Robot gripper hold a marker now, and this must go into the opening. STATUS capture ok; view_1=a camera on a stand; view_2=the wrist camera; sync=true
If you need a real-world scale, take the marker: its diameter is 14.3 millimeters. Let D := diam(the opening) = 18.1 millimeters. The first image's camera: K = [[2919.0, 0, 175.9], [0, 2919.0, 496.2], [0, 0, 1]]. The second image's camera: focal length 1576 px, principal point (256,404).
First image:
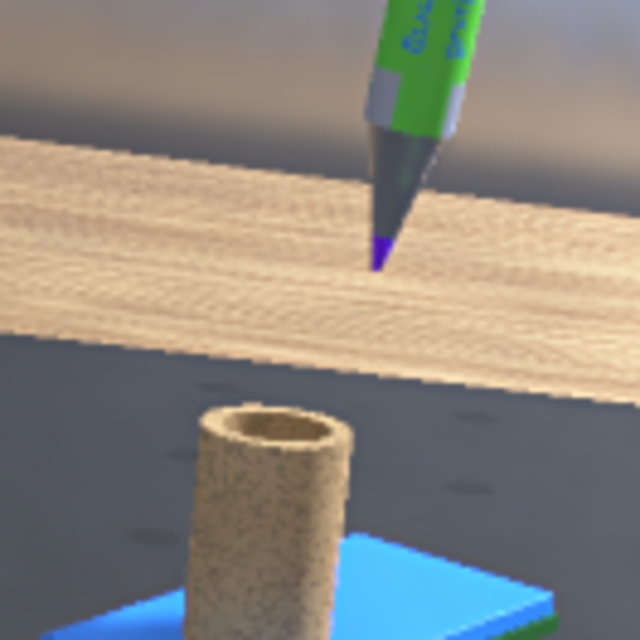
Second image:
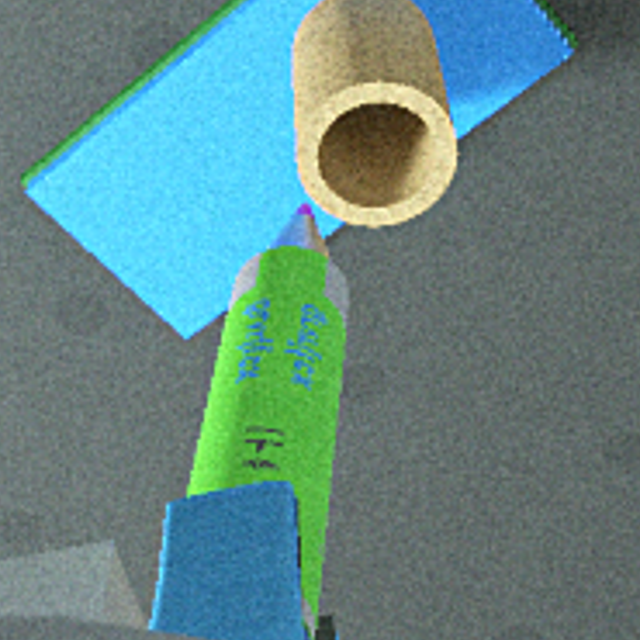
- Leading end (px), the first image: (375,271)
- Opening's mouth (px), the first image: (276,426)
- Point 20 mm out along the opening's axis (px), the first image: (288,305)
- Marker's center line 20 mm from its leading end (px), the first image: (403,147)
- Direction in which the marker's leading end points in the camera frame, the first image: [-0.19, 0.94, 0.30]
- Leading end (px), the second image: (305,207)
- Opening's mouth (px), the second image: (376,156)
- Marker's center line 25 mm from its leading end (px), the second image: (290,303)
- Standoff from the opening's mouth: 28 mm
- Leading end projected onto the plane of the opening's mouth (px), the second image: (300,113)
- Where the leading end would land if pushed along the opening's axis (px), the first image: (357,441)

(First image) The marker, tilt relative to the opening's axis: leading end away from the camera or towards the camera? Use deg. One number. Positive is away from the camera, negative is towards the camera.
0

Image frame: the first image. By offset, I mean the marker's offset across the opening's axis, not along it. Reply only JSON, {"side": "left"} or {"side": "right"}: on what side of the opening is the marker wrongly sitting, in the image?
{"side": "right"}

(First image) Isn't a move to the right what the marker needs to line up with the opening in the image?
No

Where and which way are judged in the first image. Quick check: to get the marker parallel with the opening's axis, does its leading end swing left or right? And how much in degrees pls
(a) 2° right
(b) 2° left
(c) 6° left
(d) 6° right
d

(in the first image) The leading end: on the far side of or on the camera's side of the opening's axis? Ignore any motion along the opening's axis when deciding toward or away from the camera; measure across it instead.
Camera's side

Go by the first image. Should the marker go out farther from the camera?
Yes
